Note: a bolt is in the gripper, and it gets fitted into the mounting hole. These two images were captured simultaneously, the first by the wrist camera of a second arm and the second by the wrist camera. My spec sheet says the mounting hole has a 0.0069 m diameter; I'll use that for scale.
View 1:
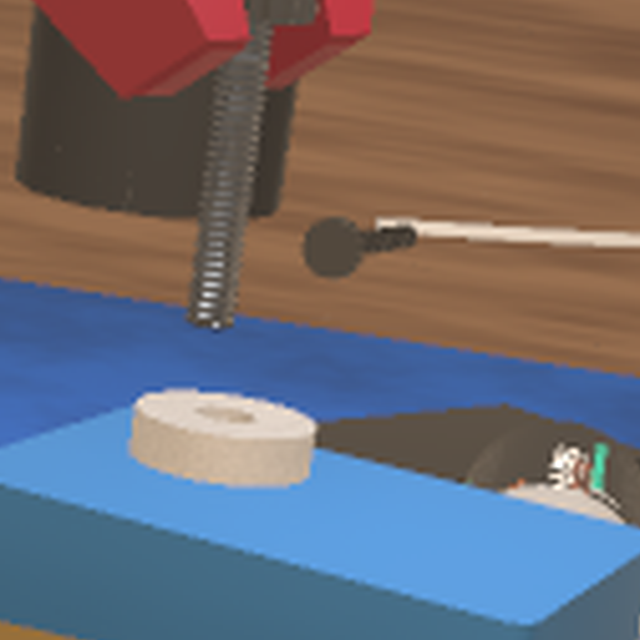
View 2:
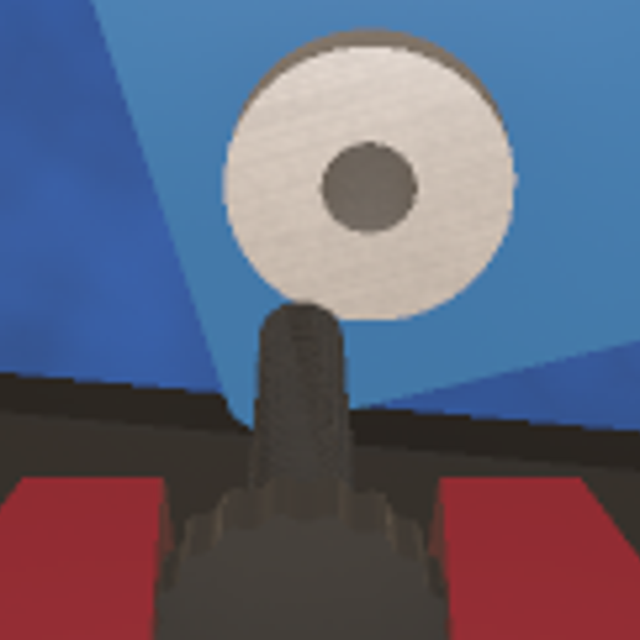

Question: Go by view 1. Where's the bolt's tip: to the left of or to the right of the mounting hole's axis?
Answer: left
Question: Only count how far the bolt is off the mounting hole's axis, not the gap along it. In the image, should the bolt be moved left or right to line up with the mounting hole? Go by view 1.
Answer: Right
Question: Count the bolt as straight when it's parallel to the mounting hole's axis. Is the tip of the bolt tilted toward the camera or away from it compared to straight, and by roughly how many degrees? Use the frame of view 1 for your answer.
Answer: Away from the camera, 3°
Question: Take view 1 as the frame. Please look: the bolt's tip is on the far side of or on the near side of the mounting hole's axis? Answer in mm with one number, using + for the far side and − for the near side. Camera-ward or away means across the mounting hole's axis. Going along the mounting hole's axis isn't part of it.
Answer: 8.7
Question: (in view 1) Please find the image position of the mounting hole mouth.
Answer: [225, 414]
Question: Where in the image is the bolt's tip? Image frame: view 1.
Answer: [209, 323]
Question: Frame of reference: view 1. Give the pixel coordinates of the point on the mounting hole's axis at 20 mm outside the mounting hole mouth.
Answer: [252, 242]
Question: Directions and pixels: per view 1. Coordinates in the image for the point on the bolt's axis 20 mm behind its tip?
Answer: [232, 152]
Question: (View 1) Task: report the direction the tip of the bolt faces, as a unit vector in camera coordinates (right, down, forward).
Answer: [-0.09, 0.92, 0.37]
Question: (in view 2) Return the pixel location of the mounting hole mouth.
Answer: [368, 188]
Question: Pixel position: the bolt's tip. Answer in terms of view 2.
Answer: [301, 338]
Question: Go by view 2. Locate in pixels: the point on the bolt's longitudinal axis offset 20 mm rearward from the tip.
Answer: [301, 466]
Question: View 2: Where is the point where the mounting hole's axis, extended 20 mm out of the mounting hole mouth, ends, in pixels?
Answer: [366, 288]
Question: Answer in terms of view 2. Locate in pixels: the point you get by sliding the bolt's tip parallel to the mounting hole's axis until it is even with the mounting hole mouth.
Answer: [306, 294]
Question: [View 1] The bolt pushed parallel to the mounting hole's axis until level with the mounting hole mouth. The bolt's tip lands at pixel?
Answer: [198, 393]
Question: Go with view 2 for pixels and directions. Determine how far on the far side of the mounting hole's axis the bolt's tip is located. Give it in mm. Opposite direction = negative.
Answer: 8.5
